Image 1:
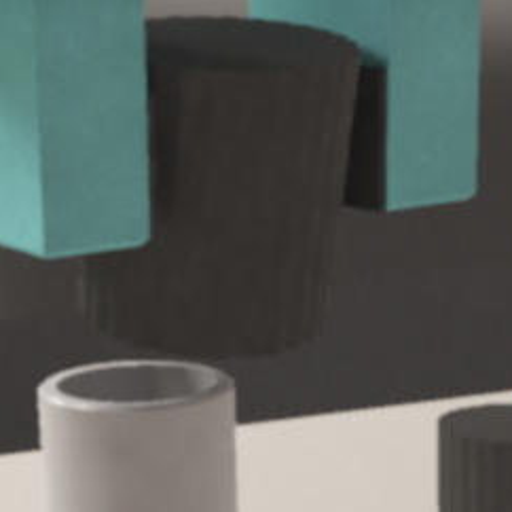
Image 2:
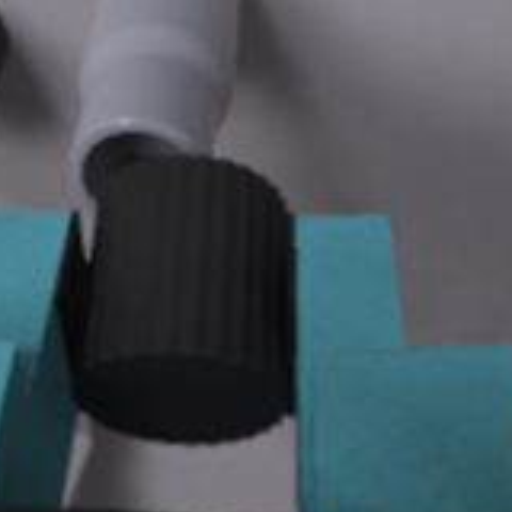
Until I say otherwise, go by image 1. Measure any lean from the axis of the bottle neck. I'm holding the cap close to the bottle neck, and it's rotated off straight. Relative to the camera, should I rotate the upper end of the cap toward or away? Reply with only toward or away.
away
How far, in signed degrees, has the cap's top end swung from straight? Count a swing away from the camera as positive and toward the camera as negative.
-11°
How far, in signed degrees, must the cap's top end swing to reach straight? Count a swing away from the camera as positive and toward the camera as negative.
+11°
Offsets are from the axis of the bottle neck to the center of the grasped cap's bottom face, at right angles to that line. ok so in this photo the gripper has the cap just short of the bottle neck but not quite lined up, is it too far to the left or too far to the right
too far to the right
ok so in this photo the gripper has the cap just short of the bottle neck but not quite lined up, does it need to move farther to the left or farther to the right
farther to the left
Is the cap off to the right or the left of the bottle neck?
It's off to the right.
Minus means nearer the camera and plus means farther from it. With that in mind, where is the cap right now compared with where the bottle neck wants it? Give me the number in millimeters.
+3.9 mm
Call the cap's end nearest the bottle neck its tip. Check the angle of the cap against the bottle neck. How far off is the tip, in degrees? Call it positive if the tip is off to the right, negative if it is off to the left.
-6°
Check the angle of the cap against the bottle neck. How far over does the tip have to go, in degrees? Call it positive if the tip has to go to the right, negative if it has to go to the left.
+6°
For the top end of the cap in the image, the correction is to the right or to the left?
left
